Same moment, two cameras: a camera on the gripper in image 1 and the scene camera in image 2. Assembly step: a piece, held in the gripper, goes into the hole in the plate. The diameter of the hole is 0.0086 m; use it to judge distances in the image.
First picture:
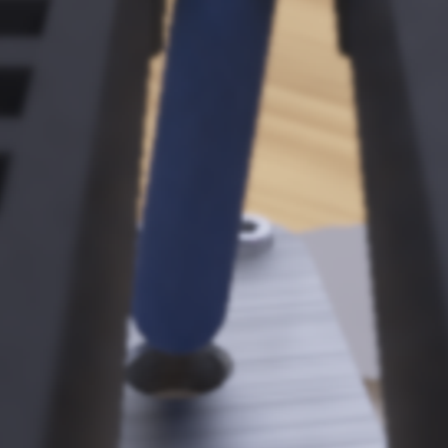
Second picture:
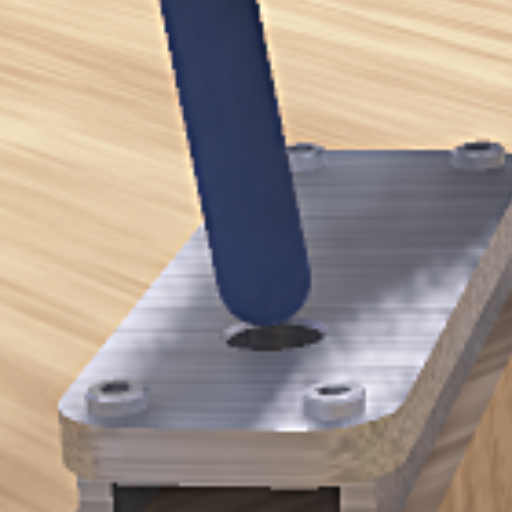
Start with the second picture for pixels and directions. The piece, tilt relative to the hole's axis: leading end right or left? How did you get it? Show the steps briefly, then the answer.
Leading end at [272, 323]
20 mm back along its center line: [229, 104]
If it were straight, that would be at [259, 103]
The difference has a component of 30.4 px left
At about 11.56 px/mm, that's 30.4 / 11.56 = 2.6 mm
Its tail end leans asin(2.6 / 20) = 7° that way, so its leading end points right
So: Right

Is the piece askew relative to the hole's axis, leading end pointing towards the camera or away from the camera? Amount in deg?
3° towards

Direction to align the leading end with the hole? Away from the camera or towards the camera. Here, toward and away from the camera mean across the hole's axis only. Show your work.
The second picture: leading end at [272, 323], hole at [275, 333]
The first picture: leading end at [172, 345], hole at [176, 366]
Let g be the gap along the axis, d the offset away from the second picture's camera, and s the offset to the right in the second picture
s ≈ -0.1 mm
In the second picture it looks 0.9 mm out along the axis: 0.95 g + 0.3 d = 0.9
In the first picture it looks 1.7 mm out along the axis: 0.85 g - 0.49 d - 0.19 s = 1.7
Solving: g = 1.3 mm, d = -1.2 mm
So: Away
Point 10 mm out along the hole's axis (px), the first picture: [174, 260]
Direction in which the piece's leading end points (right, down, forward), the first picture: [-0.14, 0.94, 0.30]
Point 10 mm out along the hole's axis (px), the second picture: [268, 225]
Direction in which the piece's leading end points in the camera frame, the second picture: [0.21, 0.94, 0.27]
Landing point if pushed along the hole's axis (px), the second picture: [273, 337]
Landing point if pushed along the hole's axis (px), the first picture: [172, 359]
